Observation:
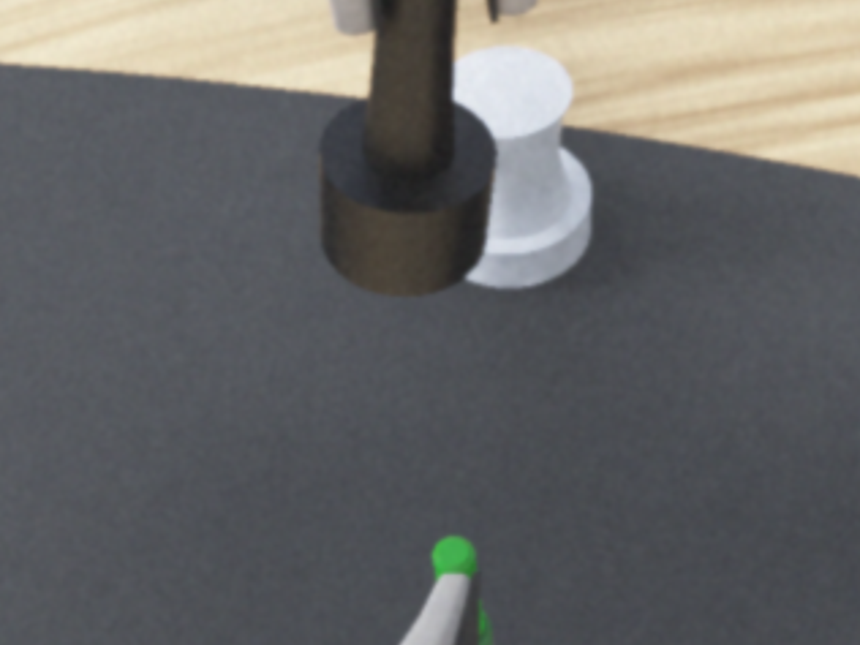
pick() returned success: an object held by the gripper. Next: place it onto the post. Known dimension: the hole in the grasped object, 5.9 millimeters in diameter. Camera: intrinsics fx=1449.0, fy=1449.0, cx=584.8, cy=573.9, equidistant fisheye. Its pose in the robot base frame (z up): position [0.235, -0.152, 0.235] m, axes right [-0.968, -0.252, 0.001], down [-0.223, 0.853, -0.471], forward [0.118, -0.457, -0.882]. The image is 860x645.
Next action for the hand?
Tilt the object's top 8 degrees to the left, pivoting on its lower end. Shift the object 3 mm further from the camera. Then push it straight on.

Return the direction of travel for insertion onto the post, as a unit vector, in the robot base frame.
[0.00, 0.00, -1.00]

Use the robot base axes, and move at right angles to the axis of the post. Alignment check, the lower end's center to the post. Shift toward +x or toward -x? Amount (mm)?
+x, 1 mm

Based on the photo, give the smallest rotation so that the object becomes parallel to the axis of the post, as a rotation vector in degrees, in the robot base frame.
[-3, 7, 0]

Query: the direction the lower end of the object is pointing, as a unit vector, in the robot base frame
[0.12, 0.05, -0.99]
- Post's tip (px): (453, 552)
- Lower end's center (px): (403, 235)
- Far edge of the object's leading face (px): (395, 176)
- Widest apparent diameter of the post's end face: 29 px
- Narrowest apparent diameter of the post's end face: 26 px
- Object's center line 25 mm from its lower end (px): (415, 25)
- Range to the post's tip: 19.0 cm
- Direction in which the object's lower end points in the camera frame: [-0.13, 0.48, 0.86]
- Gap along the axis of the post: 66 mm
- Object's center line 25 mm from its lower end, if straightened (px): (374, 28)
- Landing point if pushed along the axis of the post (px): (456, 573)
